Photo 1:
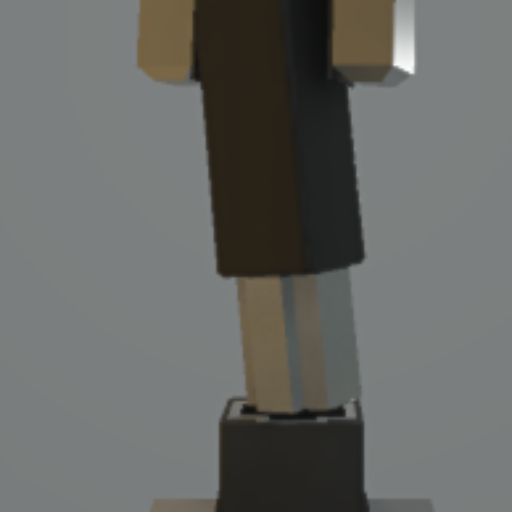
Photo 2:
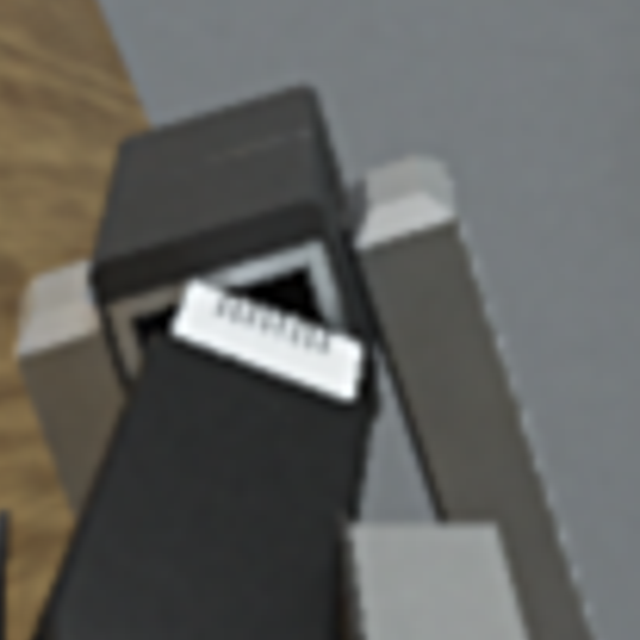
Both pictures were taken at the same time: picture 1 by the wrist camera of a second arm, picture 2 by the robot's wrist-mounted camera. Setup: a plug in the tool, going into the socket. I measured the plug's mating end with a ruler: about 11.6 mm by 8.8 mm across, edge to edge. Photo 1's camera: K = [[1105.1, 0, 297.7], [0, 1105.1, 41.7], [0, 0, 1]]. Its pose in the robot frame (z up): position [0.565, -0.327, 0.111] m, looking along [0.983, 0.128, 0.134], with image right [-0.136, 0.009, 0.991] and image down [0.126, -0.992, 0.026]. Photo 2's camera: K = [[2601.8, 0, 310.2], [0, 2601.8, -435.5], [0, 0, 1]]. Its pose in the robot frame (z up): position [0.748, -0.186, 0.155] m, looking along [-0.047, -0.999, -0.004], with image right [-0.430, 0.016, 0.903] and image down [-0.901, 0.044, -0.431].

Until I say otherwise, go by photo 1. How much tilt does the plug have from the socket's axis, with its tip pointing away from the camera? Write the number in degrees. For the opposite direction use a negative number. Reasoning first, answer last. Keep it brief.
If it were straight, the plug would be seen about 79° from end-on
It's seen about 79° from end-on
Its rear end leans 79 - 79 = 0°
Final answer: 0
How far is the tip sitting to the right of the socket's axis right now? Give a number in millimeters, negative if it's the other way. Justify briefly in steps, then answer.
Tip at (304, 402), socket at (292, 410)
Gap along the axis ≈ 1.1 mm
Pushed straight in, it lands at (304, 412)
Its miss has a component of 11.7 px to the right
Scale that way ≈ 8.66 px/mm
Offset = 11.7 / 8.66 = 1.4 mm
Final answer: 1.4
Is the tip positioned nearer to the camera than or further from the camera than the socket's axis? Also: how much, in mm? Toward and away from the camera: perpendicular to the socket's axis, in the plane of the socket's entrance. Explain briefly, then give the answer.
Photo 1: tip at (304, 402), socket at (292, 410)
Photo 2: tip at (260, 358), socket at (234, 342)
Let g be the gap along the axis, d the offset away from photo 1's camera, and s the offset to the right in photo 1
s ≈ 1.4 mm
In photo 1 it looks 0.8 mm out along the axis: 0.98 g + 0.19 d = 0.8
In photo 2 it looks 0.9 mm out along the axis: 0.33 g - 0.88 d - 0.33 s = 0.9
Solving: g = 1.0 mm, d = -1.2 mm
Final answer: Nearer, 1.2 mm
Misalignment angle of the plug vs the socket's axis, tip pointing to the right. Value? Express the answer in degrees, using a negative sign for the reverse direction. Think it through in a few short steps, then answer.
Tip at (304, 402)
30 mm back along its center line: (279, 142)
If it were straight, that would be at (304, 141)
The difference has a component of 25.0 px to the left
At about 8.44 px/mm, that's 25.0 / 8.44 = 3.0 mm
Its rear end leans asin(3.0 / 30) = 6° that way, so its tip points to the right
Final answer: 6
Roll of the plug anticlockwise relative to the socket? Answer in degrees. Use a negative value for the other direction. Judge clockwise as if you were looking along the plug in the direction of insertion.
-36
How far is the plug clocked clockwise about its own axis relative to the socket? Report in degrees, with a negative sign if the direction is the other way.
36
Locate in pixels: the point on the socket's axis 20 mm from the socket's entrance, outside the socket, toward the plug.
(293, 235)
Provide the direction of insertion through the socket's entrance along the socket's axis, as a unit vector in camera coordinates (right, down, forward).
[0.00, 0.99, -0.13]
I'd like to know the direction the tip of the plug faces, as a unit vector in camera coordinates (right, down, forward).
[0.10, 0.99, -0.13]
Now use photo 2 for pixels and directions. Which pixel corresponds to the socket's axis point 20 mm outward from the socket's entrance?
(228, 463)
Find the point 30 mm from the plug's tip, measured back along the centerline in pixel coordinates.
(201, 572)
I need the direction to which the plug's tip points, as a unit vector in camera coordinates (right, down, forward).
[0.08, -0.08, 0.99]
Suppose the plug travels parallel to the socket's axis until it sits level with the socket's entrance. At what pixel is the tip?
(260, 353)
